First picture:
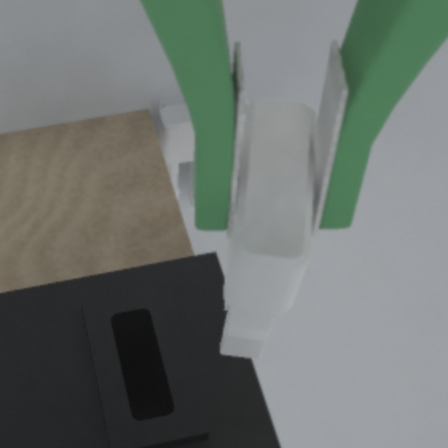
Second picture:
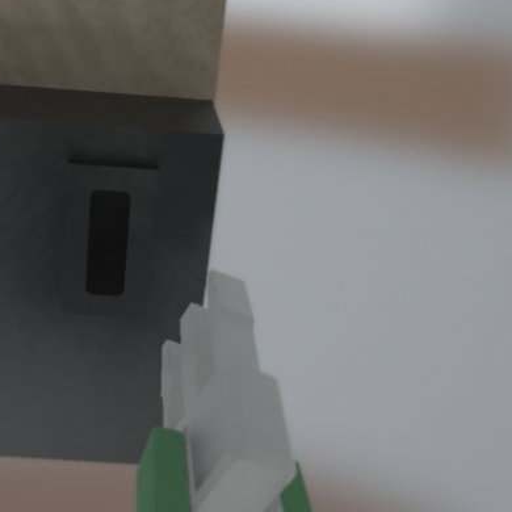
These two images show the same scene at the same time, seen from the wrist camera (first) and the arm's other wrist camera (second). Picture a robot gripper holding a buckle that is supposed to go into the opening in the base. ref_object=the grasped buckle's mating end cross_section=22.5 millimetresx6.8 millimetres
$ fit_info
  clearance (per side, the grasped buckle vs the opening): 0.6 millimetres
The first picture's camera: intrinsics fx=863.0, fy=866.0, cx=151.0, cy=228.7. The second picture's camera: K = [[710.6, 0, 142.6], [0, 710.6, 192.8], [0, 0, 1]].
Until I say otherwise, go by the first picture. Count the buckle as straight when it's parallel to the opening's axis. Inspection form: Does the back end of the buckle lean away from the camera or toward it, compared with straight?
The back end leans 9° toward the camera.
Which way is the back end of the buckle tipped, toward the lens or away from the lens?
Toward the lens
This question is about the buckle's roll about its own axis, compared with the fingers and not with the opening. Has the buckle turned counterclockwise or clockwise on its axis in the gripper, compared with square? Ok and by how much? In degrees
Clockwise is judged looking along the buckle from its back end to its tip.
clockwise, 8°
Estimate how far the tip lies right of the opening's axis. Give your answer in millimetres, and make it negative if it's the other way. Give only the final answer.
18.5
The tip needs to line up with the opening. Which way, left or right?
left
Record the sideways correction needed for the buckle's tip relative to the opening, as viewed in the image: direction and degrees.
Right, 2°
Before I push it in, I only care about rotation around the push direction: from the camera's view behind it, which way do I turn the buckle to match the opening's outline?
Counterclockwise
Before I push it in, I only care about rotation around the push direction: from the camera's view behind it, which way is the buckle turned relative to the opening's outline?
Clockwise
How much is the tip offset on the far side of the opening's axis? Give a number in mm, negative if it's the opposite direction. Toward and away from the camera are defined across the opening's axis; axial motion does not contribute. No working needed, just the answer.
1.6
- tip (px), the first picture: (244, 301)
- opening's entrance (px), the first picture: (141, 362)
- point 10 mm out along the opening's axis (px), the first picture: (139, 335)
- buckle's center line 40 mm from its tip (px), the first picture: (276, 179)
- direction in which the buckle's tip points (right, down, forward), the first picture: [-0.01, 0.48, 0.88]
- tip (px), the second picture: (202, 315)
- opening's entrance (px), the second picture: (107, 244)
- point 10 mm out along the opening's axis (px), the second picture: (105, 267)
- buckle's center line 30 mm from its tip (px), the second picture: (214, 452)
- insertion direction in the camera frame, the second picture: [0.00, -0.37, 0.93]
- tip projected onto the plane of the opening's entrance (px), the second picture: (195, 265)
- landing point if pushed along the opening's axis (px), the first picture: (238, 358)
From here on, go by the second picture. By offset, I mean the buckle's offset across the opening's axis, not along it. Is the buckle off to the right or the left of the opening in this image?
The right
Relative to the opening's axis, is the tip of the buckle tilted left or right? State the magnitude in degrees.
right, 1°
